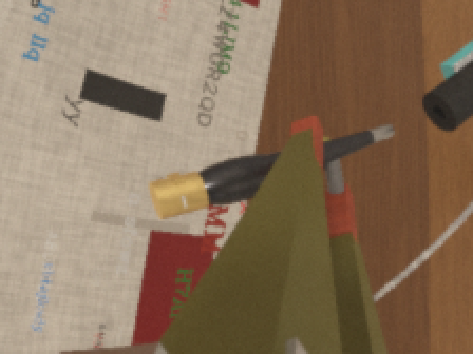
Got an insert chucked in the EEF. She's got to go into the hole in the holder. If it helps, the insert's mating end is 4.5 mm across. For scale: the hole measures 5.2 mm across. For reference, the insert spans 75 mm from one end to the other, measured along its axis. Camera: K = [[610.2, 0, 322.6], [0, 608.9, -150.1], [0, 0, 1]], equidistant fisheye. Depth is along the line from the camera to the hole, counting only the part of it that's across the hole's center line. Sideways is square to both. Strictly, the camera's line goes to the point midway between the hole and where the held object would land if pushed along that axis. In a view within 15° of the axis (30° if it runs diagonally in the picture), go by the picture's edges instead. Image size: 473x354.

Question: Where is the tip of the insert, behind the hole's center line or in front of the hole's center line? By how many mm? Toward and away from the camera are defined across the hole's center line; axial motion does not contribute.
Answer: 9 mm behind
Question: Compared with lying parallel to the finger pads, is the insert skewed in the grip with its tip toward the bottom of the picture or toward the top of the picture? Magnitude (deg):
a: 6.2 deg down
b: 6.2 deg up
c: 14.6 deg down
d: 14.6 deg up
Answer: c
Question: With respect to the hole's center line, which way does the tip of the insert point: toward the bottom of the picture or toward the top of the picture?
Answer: down
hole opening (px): [439, 112]
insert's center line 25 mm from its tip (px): [321, 154]
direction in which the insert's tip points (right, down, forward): [0.86, -0.06, 0.51]
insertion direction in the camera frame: [0.79, -0.30, 0.54]
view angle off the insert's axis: 58.5 deg
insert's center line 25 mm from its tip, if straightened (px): [326, 172]
